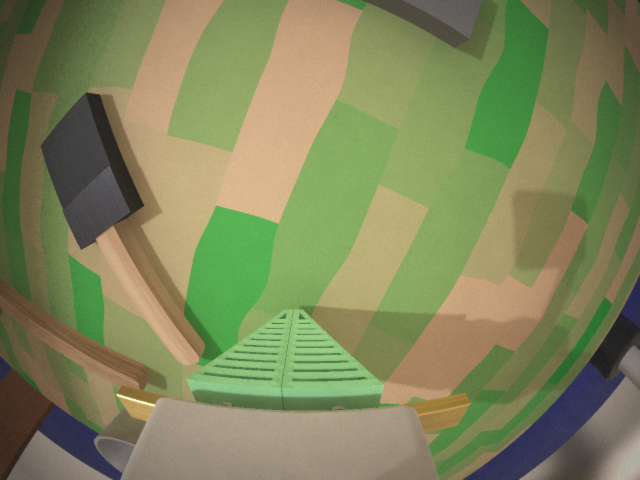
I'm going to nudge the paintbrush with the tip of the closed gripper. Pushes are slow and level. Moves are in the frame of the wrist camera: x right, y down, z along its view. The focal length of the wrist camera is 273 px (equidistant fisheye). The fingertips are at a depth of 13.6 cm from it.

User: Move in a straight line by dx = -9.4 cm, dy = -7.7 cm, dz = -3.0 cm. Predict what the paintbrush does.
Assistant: It slides, and turns counterclockwise by about 15° (seen from above).
